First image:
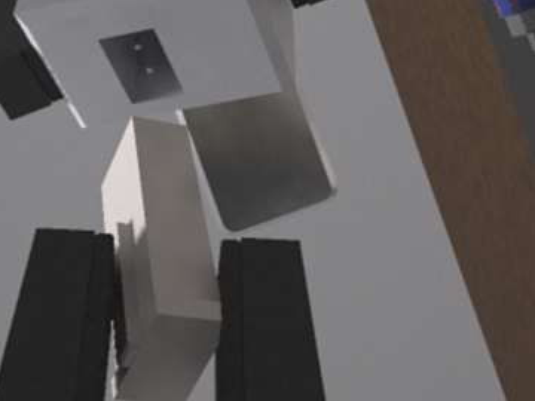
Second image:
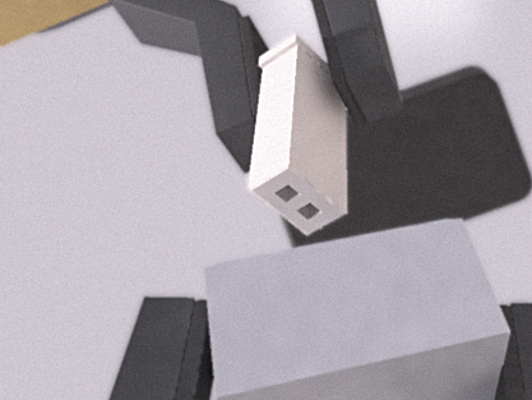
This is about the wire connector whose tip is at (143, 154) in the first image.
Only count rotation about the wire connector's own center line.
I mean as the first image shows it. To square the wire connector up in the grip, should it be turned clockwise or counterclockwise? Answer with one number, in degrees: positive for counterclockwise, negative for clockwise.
18
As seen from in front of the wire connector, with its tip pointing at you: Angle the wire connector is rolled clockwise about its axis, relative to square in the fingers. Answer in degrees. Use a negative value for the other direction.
-18
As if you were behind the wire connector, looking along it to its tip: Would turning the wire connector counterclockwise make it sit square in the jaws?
Yes
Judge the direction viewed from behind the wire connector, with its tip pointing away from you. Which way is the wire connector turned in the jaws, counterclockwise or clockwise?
Clockwise
